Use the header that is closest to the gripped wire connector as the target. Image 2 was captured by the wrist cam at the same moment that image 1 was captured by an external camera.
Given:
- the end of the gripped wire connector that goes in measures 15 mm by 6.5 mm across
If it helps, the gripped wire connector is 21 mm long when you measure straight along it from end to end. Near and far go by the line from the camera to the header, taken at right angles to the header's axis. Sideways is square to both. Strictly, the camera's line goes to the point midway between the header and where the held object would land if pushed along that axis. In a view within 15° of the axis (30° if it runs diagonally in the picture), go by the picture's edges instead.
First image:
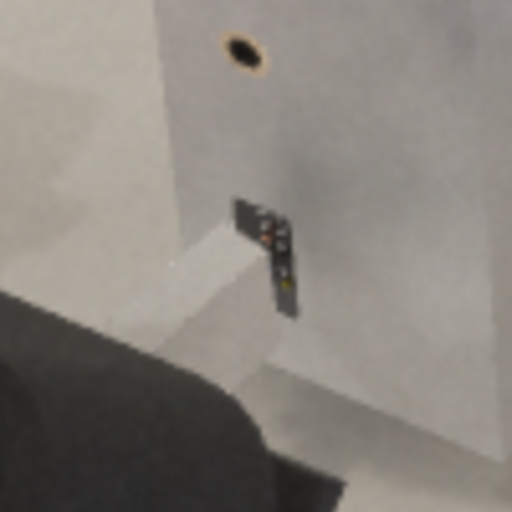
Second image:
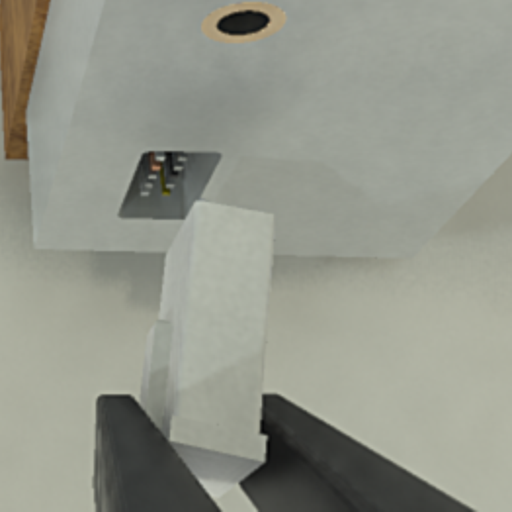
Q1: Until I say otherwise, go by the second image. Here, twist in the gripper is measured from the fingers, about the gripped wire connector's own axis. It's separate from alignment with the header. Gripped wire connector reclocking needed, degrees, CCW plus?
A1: -6°

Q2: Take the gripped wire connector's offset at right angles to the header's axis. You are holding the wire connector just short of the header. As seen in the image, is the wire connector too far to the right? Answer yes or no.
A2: Yes

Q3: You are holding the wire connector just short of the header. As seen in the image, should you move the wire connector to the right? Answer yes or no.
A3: No

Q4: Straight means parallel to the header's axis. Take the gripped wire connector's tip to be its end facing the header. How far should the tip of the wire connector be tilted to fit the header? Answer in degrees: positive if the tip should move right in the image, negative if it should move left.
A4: -11°

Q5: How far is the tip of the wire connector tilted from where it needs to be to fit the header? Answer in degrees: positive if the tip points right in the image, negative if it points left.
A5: +11°

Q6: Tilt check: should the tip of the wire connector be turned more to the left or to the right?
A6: left

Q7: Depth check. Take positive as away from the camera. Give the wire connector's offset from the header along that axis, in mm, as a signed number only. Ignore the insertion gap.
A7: -3

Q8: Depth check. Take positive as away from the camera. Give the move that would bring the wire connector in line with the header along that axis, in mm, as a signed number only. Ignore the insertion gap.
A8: +3

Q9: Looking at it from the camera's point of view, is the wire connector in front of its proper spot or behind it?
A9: front
